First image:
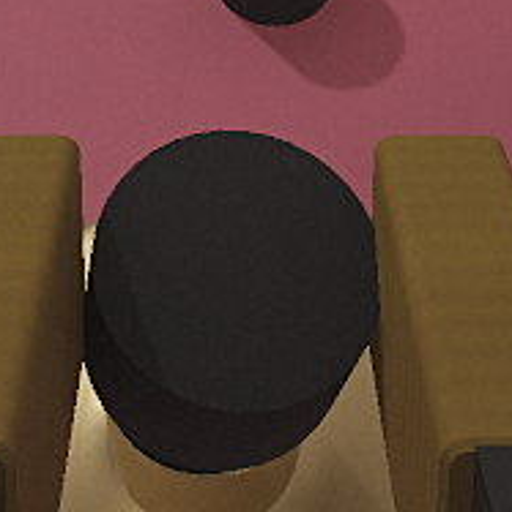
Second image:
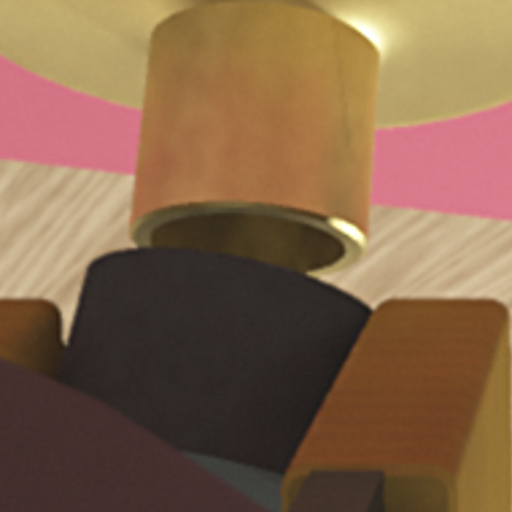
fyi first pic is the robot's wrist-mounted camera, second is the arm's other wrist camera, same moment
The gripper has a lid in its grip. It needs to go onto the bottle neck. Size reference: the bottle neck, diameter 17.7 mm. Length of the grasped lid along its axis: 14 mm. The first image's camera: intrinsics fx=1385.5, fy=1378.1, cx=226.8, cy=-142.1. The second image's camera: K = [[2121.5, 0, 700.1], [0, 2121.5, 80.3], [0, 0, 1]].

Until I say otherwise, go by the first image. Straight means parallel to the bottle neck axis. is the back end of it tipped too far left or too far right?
right
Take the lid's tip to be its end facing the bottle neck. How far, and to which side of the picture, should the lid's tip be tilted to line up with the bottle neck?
8° to the right
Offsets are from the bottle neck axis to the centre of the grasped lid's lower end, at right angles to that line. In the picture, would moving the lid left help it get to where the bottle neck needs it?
Yes
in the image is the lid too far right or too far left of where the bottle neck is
too far right
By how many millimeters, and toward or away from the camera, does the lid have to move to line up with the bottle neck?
1.8 mm toward the camera.
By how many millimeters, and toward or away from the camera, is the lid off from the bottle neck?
1.8 mm away from the camera.
